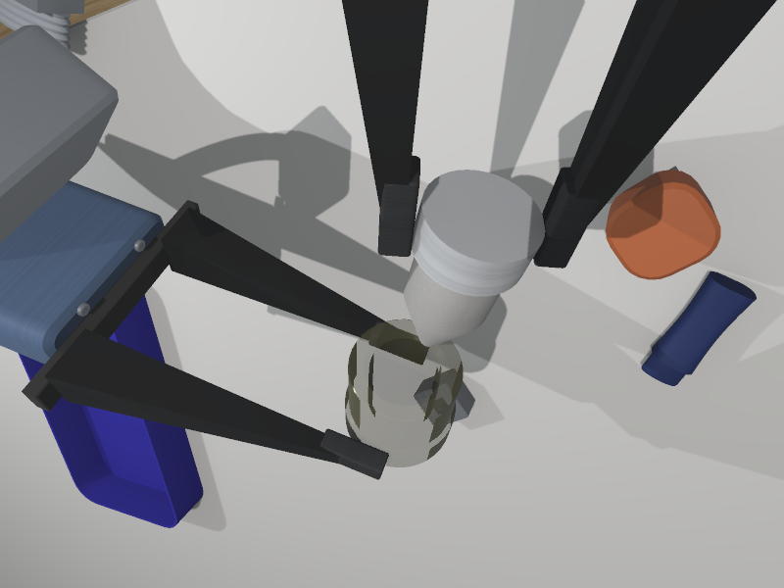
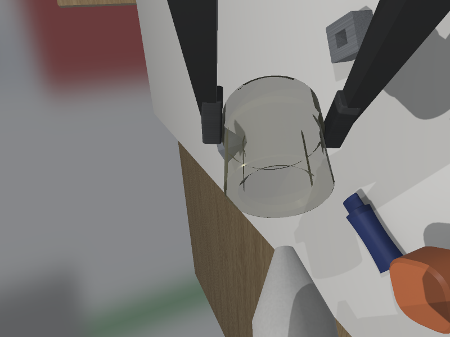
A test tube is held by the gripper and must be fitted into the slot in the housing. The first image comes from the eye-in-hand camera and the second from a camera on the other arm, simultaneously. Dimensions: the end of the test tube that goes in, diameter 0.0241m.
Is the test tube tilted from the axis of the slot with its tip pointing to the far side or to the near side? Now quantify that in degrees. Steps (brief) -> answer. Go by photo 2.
If it were straight, the test tube would be seen about 66° from end-on
It's seen about 73° from end-on
Its tail end leans 73 - 66 = 7° to the far side, so its tip points to the near side
Answer: near side, 7 deg

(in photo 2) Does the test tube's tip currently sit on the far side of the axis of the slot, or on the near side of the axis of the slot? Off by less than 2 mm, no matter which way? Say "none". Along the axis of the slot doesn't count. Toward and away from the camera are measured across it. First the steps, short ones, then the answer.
Photo 2: tip at (284, 248), slot at (278, 191)
Photo 1: tip at (428, 338), slot at (405, 366)
Let g be the gap along the axis, d the offset away from photo 2's camera, and s the offset to the right in photo 2
s ≈ 0.0 mm
In photo 2 it looks 19.2 mm out along the axis: 0.83 g + 0.56 d = 19.2
In photo 1 it looks 5.7 mm across the axis (right is positive): 1.0 d - 0.02 s = 5.7
Solving: g = 19.3 mm, d = 5.7 mm
Answer: far side

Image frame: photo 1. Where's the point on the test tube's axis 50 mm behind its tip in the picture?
(477, 227)

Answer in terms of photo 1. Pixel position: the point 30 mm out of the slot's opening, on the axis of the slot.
(413, 316)

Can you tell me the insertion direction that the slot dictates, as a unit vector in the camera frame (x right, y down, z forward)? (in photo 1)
[-0.05, 0.59, 0.81]

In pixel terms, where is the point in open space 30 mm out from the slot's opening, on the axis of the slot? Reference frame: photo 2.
(286, 274)

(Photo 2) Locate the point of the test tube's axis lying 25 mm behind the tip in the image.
(294, 333)

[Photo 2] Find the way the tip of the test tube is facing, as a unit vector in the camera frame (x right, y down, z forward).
[-0.01, -0.85, 0.53]

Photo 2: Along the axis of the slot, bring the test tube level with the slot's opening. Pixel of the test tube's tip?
(279, 199)

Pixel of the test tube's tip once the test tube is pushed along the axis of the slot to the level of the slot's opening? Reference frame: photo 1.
(422, 368)
